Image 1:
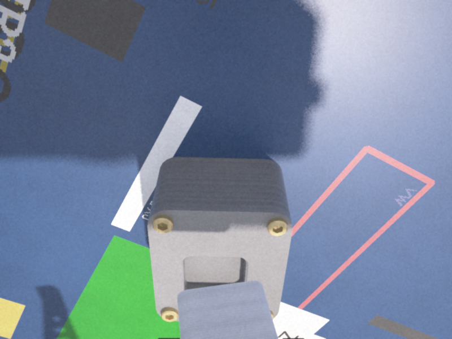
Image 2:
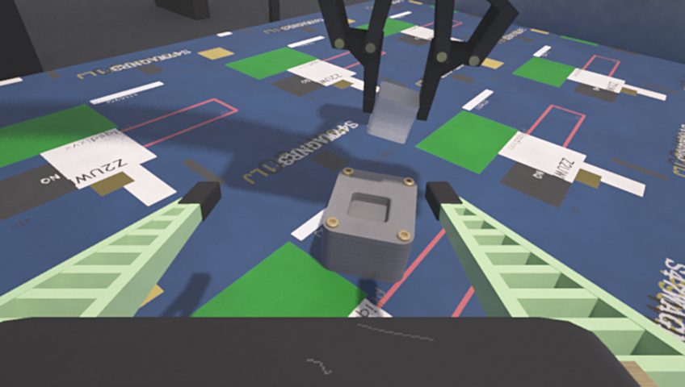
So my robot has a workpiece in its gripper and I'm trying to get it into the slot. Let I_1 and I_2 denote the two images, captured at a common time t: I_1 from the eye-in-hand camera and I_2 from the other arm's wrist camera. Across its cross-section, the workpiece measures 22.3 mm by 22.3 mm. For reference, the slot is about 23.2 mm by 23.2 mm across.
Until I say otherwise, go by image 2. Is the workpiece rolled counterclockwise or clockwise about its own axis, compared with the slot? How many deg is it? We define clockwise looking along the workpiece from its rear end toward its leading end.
counterclockwise, 2°
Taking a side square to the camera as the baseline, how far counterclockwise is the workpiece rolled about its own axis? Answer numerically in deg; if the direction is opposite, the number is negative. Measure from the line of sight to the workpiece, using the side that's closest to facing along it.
6
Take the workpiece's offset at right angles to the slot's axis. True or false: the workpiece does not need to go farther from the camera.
True
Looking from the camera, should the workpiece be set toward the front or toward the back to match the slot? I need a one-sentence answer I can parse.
It should be set toward the front.
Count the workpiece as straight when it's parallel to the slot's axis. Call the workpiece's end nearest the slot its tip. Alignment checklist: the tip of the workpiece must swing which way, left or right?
right
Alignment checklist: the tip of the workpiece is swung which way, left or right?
left
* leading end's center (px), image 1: [220, 312]
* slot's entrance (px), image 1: [214, 279]
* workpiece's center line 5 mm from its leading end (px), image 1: [223, 328]
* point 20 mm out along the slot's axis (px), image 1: [212, 326]
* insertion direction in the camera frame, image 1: [0.00, -0.58, 0.82]
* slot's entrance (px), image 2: [369, 205]
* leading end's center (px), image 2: [386, 129]
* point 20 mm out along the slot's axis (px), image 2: [374, 177]
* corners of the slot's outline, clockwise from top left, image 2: [353, 190], [391, 197], [387, 222], [346, 215]
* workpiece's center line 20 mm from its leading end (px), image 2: [398, 97]
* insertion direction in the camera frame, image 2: [-0.08, 0.78, 0.62]
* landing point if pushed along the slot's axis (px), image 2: [378, 178]
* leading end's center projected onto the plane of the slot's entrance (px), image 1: [221, 223]
